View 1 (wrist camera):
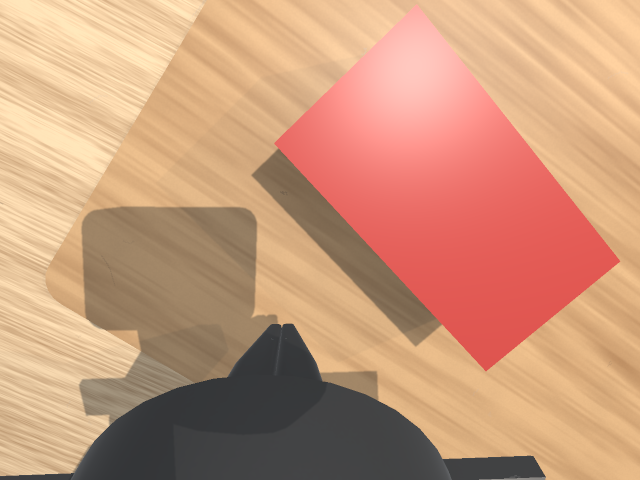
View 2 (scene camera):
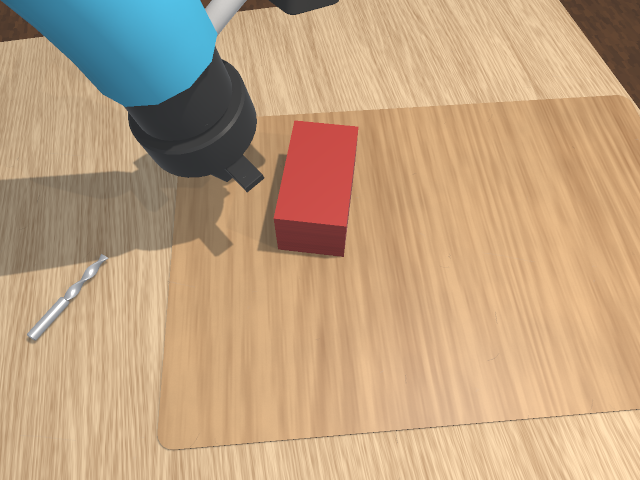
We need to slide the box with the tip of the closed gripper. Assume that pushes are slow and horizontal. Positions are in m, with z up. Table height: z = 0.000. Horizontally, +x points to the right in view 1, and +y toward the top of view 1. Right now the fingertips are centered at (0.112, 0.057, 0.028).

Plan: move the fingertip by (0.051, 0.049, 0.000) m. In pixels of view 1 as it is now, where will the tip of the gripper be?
(435, 198)

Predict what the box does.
It slides along with almost no turn.
